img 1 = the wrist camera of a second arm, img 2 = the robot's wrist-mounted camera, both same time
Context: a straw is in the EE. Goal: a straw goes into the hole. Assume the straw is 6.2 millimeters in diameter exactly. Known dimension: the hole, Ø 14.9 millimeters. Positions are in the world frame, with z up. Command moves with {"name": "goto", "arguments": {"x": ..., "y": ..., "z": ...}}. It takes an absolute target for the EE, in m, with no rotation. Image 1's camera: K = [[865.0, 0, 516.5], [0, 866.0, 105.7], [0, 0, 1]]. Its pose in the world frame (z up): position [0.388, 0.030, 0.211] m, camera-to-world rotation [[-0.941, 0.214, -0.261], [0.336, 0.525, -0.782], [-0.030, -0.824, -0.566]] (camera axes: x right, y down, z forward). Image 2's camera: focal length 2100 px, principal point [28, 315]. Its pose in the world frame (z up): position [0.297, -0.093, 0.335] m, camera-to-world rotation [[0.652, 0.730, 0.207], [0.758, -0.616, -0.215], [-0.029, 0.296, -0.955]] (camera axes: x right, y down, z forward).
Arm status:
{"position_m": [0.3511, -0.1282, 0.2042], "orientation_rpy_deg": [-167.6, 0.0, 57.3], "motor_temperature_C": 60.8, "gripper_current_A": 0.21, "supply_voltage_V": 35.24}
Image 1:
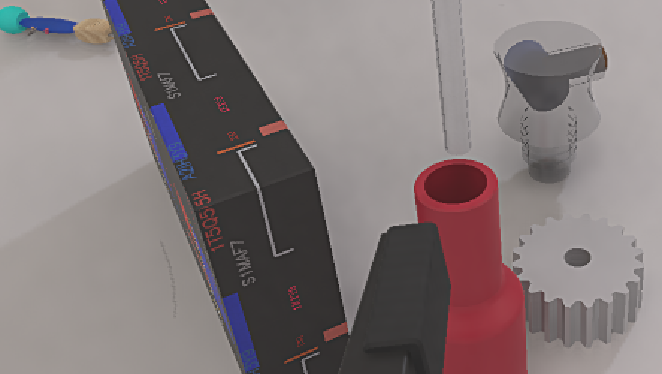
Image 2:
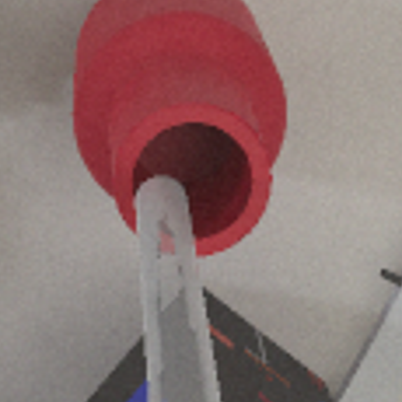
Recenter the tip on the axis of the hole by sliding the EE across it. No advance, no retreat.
{"name": "goto", "arguments": {"x": 0.3533, "y": -0.1247, "z": 0.2042}}

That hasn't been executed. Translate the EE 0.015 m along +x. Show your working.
Now at [0.3511, -0.1282, 0.2042]
Move by [0.0150, 0.0000, 0.0000]
x: 0.3511 + 0.0150 = 0.3661
y: -0.1282 + 0.0000 = -0.1282
z: 0.2042 + 0.0000 = 0.2042
Final answer: {"name": "goto", "arguments": {"x": 0.3661, "y": -0.1282, "z": 0.2042}}

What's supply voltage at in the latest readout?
35.24 V
